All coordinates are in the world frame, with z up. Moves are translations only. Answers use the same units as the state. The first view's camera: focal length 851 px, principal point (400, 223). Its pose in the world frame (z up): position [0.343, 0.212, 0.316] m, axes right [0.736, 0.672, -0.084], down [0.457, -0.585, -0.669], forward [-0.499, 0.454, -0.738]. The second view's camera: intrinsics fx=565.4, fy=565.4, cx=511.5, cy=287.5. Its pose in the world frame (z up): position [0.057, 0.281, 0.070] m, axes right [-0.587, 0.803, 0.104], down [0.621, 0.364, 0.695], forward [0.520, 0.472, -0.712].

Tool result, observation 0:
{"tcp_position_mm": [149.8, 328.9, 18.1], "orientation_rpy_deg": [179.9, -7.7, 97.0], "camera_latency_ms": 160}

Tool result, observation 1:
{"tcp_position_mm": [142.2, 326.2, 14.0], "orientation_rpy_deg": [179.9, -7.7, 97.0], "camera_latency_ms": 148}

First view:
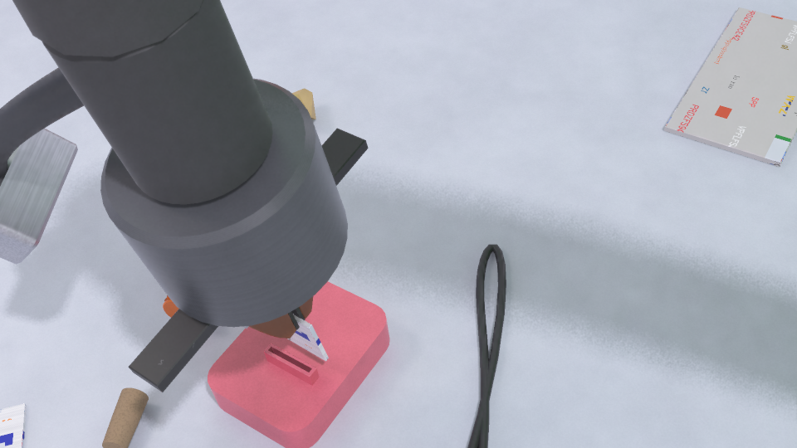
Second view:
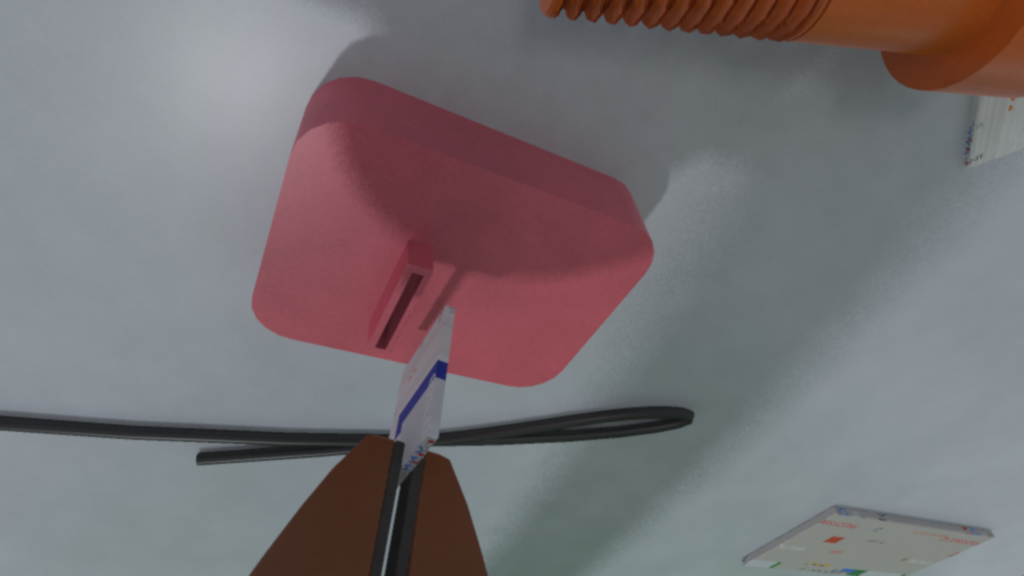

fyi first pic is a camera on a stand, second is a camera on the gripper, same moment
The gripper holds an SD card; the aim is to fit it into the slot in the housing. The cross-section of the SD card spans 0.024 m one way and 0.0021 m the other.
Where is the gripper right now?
[142.2, 326.2, 14.0]
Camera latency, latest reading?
148 ms
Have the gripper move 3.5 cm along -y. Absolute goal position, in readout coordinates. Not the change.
[142.2, 291.2, 14.0]
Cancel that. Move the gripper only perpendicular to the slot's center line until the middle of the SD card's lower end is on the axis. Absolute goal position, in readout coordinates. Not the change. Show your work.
Now at [142.2, 326.2, 14.0]
Move by [-3.0, -9.0, 0.0]
x: 142.2 - 3.0 = 139.2
y: 326.2 - 9.0 = 317.2
z: 14.0 + 0.0 = 14.0
Answer: [139.2, 317.2, 14.0]
